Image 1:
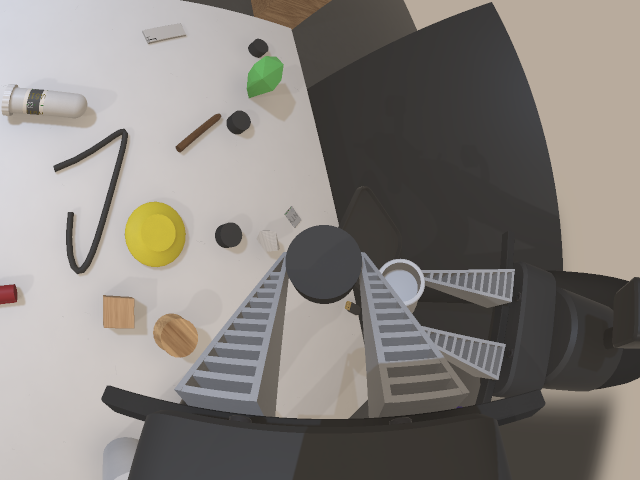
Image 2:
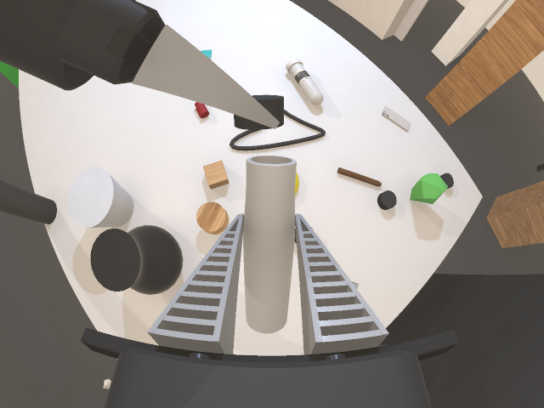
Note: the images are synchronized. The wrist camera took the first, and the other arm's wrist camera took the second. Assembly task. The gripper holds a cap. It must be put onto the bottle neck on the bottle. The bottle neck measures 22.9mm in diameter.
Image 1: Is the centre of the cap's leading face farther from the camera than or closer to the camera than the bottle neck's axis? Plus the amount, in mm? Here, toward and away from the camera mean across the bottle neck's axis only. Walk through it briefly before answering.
Image 1: leading end at x=324, y=270, bottle neck at x=400, y=281
Image 2: leading end at x=259, y=124, bottle neck at x=271, y=159
Let g be the gap along the axis, d the offset away from image 1's camera, and s the offset to the right in image 1
s ≈ -33.0 mm
In image 1 it looks -5.8 mm out along the axis: 0.3 g + 0.87 d + 0.39 s = -5.8
In image 2 it looks 20.2 mm out along the axis: 0.98 g + 0.06 d - 0.18 s = 20.2
Solving: g = 14.4 mm, d = 3.2 mm
=> farther, 3.2 mm
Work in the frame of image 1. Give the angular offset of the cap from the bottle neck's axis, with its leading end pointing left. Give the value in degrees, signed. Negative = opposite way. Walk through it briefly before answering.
Leading end at x=324, y=270
10 mm back along its center line: x=323, y=264
If it were straight, that would be at x=320, y=262
The difference has a component of 3.6 px right
At about 2.58 px/mm, that's 3.6 / 2.58 = 1.4 mm
Its tail end leans asin(1.4 / 10) = 8° that way, so its leading end points left
=> 8
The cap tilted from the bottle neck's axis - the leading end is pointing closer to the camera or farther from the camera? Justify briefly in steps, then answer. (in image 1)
Leading end at x=324, y=270
10 mm back along its center line: x=323, y=264
If it were straight, that would be at x=320, y=262
The difference has a component of 2.5 px closer to the camera
At about 2.43 px/mm, that's 2.5 / 2.43 = 1.0 mm
Its tail end leans asin(1.0 / 10) = 6° that way, so its leading end points farther from the camera
=> farther
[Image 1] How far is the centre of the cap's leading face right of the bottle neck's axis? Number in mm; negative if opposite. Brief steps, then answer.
Leading end at x=324, y=270, bottle neck at x=400, y=281
Gap along the axis ≈ 14.4 mm
Pushed straight on, it lands at x=328, y=280
Its miss has a component of 72.1 px left
Scale that way ≈ 2.19 px/mm
Offset = 72.1 / 2.19 = 32.9 mm
=> -32.9
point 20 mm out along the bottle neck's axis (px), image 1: x=405, y=267
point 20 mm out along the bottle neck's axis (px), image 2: x=272, y=115
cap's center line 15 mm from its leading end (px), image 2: x=258, y=98
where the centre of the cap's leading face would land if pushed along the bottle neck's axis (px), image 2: x=258, y=148
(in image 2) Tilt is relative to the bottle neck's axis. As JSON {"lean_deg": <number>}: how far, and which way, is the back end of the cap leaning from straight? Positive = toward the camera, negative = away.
{"lean_deg": 9}
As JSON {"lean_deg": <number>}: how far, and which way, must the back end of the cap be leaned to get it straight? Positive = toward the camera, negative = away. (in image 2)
{"lean_deg": -9}
